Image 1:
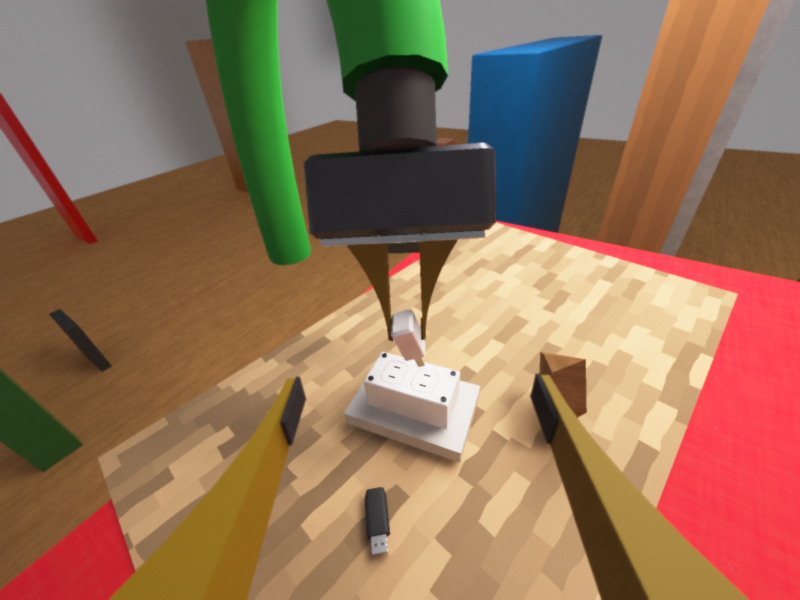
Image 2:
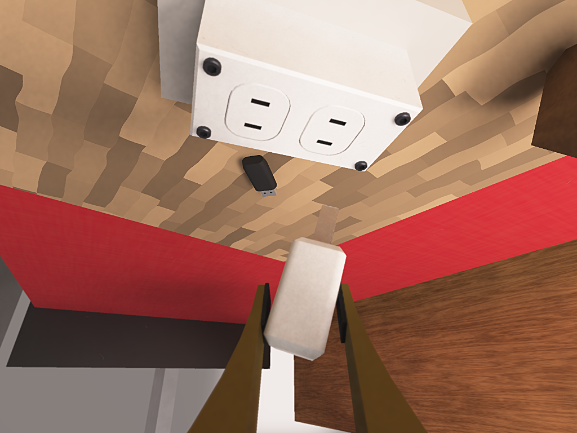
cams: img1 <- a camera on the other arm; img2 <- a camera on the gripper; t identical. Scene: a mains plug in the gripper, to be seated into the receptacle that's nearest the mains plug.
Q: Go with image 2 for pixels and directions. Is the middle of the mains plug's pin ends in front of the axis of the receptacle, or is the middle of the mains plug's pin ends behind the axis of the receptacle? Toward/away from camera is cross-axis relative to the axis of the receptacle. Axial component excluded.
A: Behind

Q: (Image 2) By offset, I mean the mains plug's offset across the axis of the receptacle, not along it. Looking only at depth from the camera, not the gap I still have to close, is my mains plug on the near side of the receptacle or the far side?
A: It's on the far side.

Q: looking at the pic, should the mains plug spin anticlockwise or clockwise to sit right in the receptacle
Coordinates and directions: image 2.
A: clockwise

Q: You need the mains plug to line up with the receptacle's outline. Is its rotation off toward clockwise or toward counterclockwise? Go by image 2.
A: It's off toward counterclockwise.

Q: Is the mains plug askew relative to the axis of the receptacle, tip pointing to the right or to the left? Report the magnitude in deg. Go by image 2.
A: Right, 17.0°

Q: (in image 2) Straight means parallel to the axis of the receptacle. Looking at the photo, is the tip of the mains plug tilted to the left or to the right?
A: To the right.

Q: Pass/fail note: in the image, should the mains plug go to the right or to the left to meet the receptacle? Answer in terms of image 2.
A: To the right

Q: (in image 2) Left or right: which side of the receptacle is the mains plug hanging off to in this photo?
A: left
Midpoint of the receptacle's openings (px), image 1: (424, 380)
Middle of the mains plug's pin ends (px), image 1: (421, 360)
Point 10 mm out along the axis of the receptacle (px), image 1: (424, 373)
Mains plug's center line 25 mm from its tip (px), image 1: (412, 341)
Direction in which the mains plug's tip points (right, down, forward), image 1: [0.36, 0.73, 0.58]
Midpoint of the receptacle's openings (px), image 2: (330, 132)
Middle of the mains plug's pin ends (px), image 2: (329, 214)
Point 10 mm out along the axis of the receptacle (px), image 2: (332, 152)
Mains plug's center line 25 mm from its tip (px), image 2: (312, 276)
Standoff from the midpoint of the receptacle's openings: 34.5 mm
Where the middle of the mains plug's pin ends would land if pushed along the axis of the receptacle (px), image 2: (324, 144)
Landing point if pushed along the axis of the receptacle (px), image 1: (422, 386)

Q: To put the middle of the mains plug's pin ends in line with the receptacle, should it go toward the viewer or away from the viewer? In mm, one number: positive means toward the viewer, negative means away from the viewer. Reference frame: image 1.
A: -6.8

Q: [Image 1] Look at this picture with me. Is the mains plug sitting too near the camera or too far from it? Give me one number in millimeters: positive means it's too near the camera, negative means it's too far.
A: +6.8 mm
